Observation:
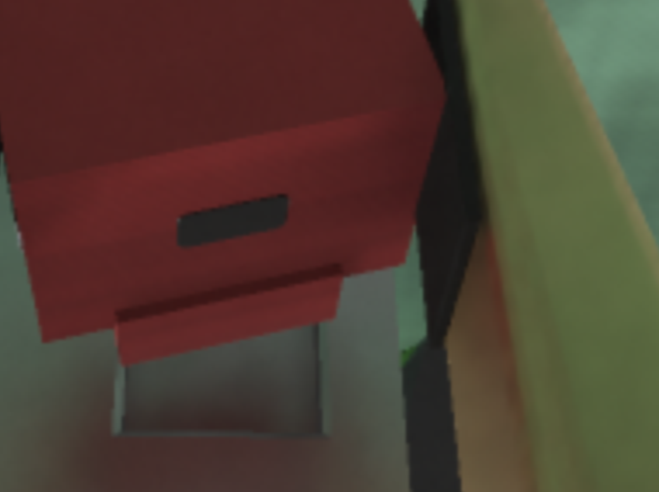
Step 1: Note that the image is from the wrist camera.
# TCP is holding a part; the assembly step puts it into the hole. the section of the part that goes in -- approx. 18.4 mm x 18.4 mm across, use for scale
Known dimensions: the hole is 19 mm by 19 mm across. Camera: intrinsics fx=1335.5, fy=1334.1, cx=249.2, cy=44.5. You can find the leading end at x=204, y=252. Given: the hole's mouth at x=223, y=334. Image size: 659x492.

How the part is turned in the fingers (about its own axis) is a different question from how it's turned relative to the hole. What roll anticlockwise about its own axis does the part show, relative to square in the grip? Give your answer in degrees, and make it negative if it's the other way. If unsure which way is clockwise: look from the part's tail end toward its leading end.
14
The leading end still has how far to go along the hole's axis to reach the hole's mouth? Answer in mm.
17.1 mm
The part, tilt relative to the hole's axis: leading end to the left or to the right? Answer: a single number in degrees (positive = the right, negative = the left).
0
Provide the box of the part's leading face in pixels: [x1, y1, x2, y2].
[88, 151, 327, 365]
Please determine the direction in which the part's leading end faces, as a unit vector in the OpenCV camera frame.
[-0.04, 0.60, 0.80]
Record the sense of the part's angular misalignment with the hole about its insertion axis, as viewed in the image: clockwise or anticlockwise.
anticlockwise
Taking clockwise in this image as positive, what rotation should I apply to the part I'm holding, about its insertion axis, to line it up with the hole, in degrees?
+14°
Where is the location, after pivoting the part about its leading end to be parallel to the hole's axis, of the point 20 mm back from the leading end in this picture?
x=207, y=127
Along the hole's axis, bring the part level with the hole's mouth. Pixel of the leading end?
x=202, y=334
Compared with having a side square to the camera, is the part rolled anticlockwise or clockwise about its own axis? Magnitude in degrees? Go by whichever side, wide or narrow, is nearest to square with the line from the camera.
Anticlockwise, 14 degrees
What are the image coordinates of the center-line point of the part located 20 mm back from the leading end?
x=207, y=127
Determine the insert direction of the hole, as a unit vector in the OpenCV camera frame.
[-0.04, 0.60, 0.80]
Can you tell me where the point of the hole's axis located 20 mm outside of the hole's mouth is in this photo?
x=228, y=236
